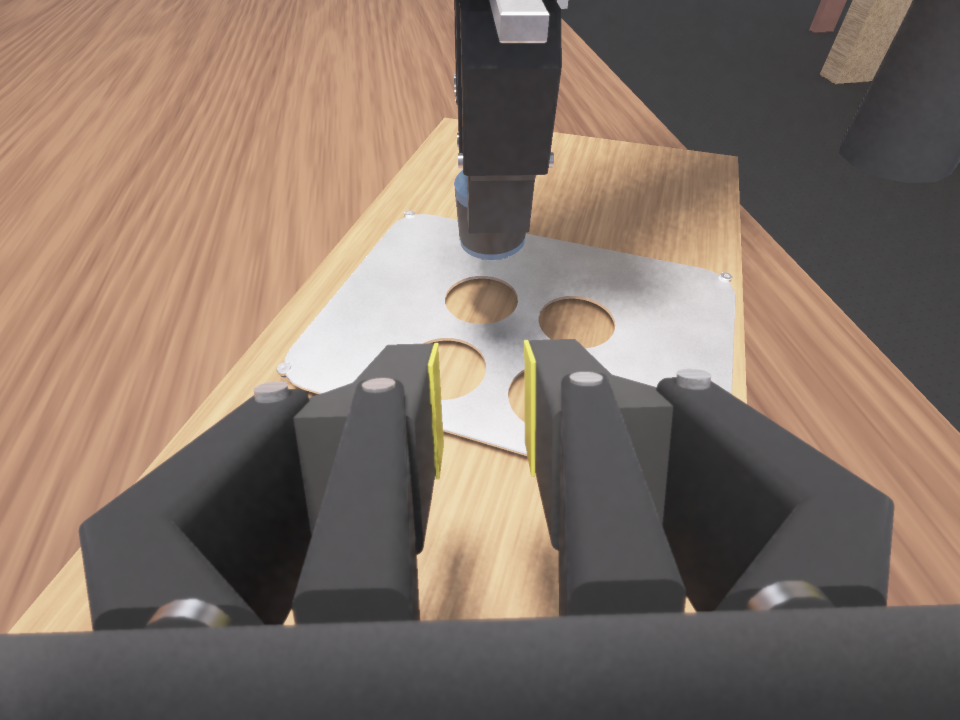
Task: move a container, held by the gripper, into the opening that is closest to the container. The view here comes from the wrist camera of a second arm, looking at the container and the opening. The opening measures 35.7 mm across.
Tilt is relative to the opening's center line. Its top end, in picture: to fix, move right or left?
right
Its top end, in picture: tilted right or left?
left
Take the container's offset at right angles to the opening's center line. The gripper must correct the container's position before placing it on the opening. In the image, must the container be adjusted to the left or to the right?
To the left
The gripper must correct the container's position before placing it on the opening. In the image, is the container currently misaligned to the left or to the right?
To the right
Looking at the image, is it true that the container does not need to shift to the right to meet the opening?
Yes
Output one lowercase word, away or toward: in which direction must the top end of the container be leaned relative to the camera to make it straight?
away
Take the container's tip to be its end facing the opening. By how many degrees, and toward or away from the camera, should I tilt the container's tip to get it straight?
3 degrees, toward the camera.
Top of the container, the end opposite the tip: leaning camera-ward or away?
Camera-ward
